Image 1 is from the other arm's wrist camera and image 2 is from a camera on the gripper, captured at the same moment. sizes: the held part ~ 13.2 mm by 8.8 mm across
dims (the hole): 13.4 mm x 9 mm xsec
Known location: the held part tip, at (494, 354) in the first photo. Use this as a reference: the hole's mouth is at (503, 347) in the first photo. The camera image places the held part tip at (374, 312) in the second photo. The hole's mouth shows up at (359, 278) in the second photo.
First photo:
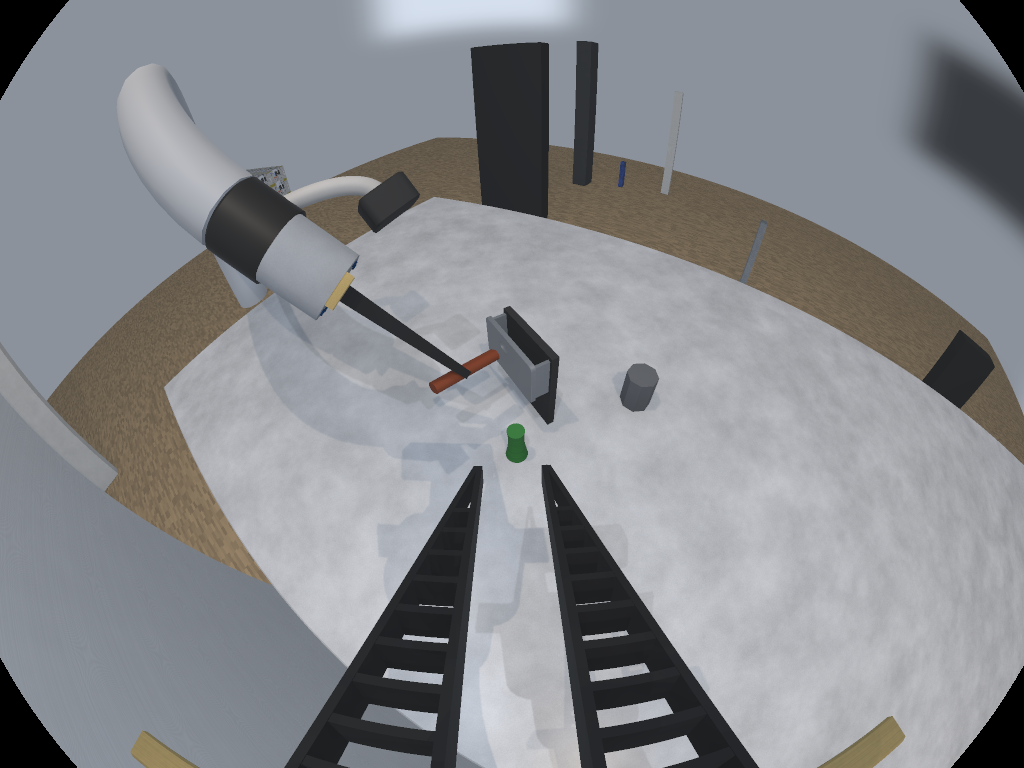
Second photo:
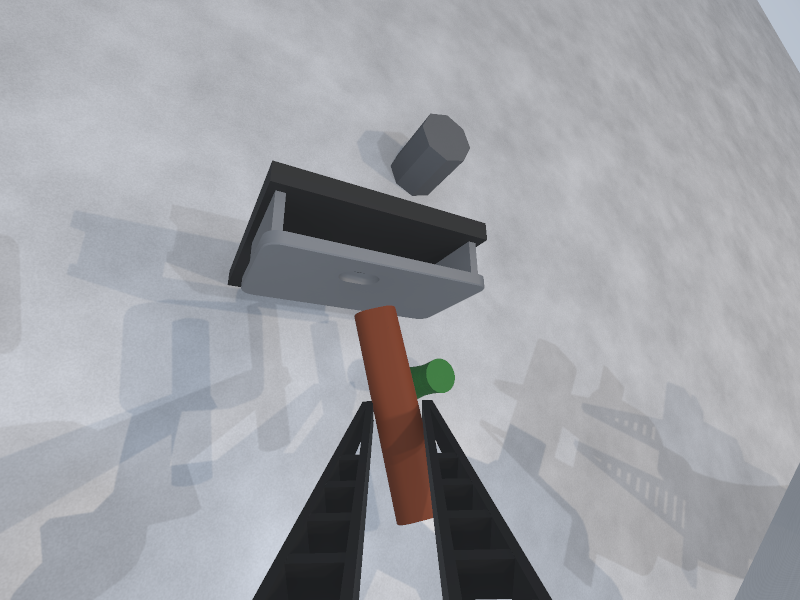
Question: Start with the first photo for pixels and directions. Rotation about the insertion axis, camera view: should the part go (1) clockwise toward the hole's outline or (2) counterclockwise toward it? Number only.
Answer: 1
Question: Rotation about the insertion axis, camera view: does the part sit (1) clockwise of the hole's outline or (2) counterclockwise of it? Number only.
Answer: 2
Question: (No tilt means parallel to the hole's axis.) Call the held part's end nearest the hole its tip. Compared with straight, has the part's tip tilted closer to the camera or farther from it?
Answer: Farther from the camera.
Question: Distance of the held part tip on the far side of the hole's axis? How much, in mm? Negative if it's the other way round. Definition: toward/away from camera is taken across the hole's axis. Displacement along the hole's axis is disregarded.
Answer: -5
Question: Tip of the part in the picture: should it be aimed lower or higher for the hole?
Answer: lower
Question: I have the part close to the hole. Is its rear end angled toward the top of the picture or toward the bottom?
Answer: Bottom
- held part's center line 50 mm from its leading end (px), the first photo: (443, 382)
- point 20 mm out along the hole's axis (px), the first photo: (482, 356)
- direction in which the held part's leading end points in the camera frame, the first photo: [0.75, -0.46, 0.48]
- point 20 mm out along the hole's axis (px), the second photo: (357, 338)
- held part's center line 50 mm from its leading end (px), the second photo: (412, 480)
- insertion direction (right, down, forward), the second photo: [-0.02, -0.94, 0.34]
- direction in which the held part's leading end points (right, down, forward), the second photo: [-0.23, -0.92, 0.31]
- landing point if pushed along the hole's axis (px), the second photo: (375, 278)
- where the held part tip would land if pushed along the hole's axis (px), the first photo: (506, 349)
